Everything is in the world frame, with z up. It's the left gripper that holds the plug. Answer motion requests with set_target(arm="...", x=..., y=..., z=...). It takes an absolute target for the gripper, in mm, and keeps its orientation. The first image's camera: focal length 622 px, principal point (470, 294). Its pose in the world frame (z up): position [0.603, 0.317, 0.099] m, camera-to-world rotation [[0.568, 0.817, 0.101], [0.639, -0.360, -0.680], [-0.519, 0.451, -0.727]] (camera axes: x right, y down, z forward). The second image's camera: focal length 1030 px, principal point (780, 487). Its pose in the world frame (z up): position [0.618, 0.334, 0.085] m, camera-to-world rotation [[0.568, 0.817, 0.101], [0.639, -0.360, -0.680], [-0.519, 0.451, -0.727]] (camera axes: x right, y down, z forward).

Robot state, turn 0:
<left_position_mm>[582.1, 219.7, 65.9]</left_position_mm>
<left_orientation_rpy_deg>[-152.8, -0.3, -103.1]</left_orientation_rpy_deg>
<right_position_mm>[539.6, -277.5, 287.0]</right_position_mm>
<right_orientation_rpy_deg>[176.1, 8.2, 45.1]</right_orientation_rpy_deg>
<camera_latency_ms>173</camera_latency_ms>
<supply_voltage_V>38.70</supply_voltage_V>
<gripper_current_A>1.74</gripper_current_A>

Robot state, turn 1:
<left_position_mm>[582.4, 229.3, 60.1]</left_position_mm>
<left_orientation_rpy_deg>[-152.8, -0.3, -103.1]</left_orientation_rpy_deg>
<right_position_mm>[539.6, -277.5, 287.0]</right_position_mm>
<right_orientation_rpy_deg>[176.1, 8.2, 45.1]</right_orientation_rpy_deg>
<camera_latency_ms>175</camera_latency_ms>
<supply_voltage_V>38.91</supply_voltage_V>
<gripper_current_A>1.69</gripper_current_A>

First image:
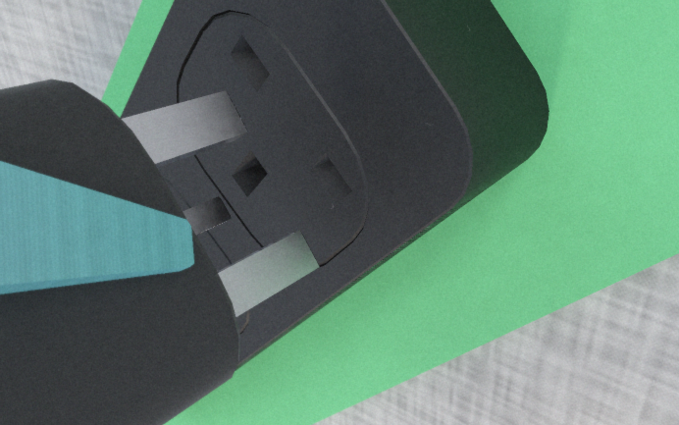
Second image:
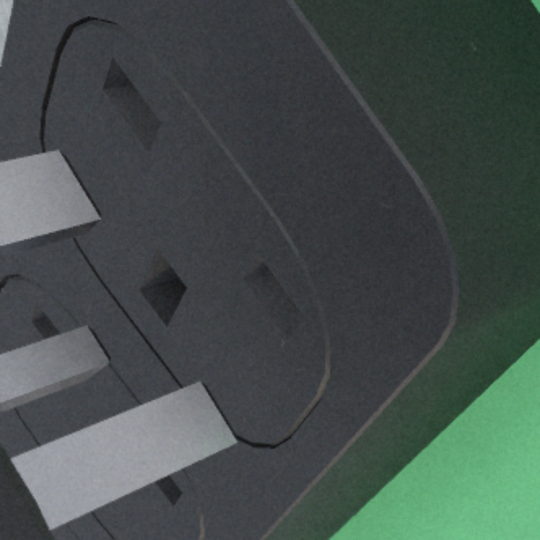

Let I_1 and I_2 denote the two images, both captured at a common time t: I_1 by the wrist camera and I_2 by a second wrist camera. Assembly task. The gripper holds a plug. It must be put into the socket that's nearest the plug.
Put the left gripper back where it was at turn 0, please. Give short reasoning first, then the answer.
Now at [582.4, 229.3, 60.1]
Move by [-0.3, -9.6, 5.8]
x: 582.4 - 0.3 = 582.1
y: 229.3 - 9.6 = 219.7
z: 60.1 + 5.8 = 65.9
Answer: set_target(arm="left", x=582.1, y=219.7, z=65.9)

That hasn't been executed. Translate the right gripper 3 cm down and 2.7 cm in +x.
set_target(arm="right", x=566.6, y=-277.5, z=257.0)

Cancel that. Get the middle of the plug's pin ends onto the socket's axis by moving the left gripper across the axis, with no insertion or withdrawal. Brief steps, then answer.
Now at [582.4, 229.3, 60.1]
Move by [-5.5, 0.4, 0.0]
x: 582.4 - 5.5 = 576.9
y: 229.3 + 0.4 = 229.7
z: 60.1 + 0.0 = 60.1
Answer: set_target(arm="left", x=576.9, y=229.7, z=60.1)
